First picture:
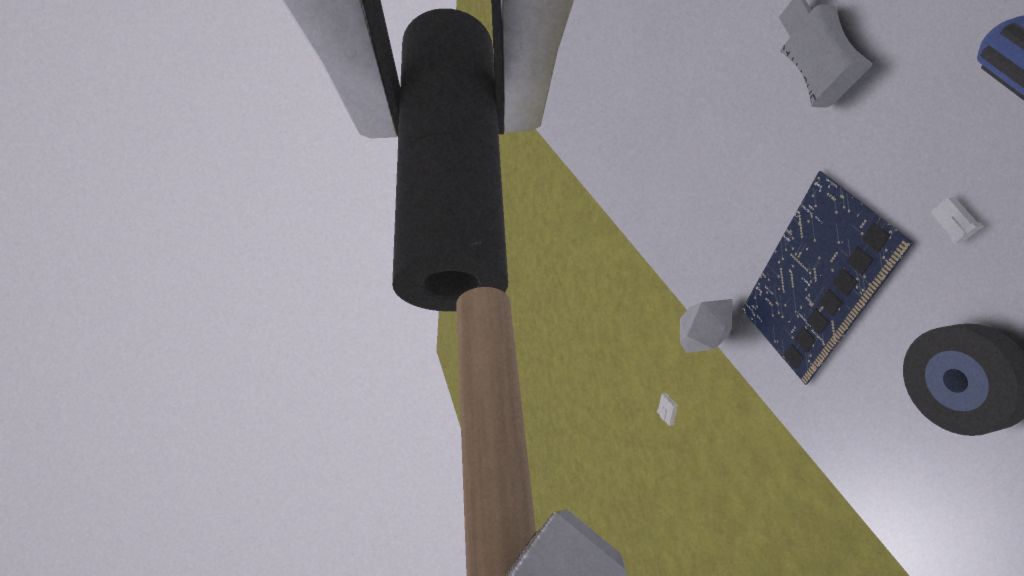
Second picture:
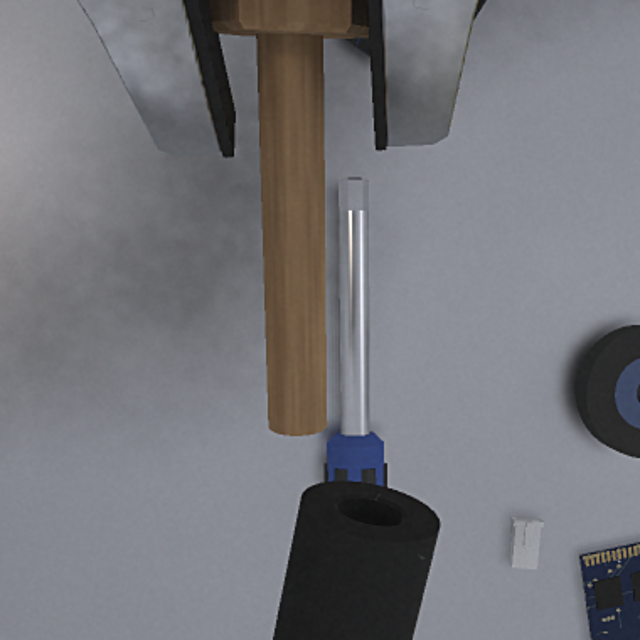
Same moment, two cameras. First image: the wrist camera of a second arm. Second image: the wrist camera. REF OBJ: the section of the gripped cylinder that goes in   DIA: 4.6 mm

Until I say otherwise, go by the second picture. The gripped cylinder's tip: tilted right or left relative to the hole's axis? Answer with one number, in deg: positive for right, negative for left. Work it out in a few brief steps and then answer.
Tip at (297, 425)
20 mm back along its center line: (292, 162)
If it were straight, that would be at (347, 168)
The difference has a component of 54.5 px left
At about 14.04 px/mm, that's 54.5 / 14.04 = 3.9 mm
Its rear end leans asin(3.9 / 20) = 11° that way, so its tip points right
Answer: +11

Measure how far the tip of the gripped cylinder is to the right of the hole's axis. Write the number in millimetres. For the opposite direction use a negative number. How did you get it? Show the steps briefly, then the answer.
Tip at (297, 425), hole at (371, 509)
Gap along the axis ≈ 5.4 mm
Pushed straight in, it lands at (285, 488)
Its miss has a component of 88.0 px left
Scale that way ≈ 12.6 px/mm
Offset = 88.0 / 12.6 = 7.0 mm
Answer: -7.0

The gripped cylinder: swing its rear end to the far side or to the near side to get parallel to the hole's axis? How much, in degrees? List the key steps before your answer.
If it were straight, the gripped cylinder would be seen about 72° from end-on
It's seen about 70° from end-on
Its rear end leans 72 - 70 = 2° to the near side, so its tip points to the far side
Answer: Far side, 2°

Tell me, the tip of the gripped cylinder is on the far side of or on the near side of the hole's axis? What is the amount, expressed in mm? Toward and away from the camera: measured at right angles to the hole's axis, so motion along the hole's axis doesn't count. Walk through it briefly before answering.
The second picture: tip at (297, 425), hole at (371, 509)
The first picture: tip at (483, 304), hole at (451, 286)
Let g be the gap along the axis, d the offset away from the second picture's camera, and s the offset to the right in the second picture
s ≈ -7.0 mm
In the second picture it looks 5.1 mm out along the axis: 0.92 g + 0.38 d + 0.02 s = 5.1
In the first picture it looks 2.7 mm across the axis (right is positive): 0.96 d - 0.27 s = 2.7
Solving: g = 5.3 mm, d = 0.8 mm
Answer: Far side, 0.8 mm
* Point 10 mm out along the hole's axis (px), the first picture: (452, 383)
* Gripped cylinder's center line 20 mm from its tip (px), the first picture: (502, 553)
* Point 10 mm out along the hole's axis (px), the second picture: (397, 391)
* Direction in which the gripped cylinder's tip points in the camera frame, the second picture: [-0.02, 0.94, 0.33]
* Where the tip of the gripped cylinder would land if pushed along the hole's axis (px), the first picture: (481, 250)

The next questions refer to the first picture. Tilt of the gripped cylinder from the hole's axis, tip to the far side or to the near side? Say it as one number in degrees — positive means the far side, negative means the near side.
+11

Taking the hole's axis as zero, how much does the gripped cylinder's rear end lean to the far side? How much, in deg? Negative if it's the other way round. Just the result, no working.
-11
